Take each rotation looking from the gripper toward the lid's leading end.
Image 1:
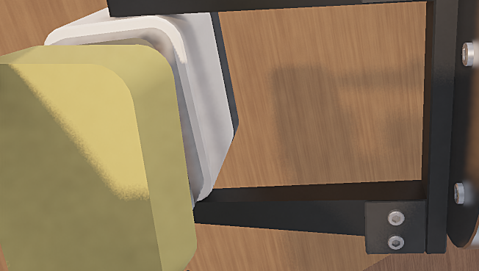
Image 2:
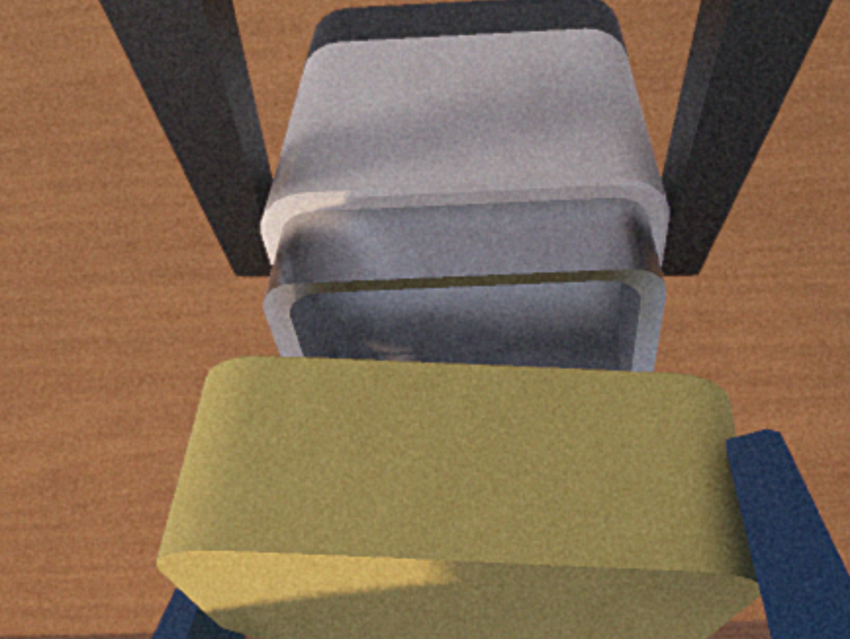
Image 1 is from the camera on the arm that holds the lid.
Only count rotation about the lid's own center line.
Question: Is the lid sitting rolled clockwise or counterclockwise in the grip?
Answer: Clockwise
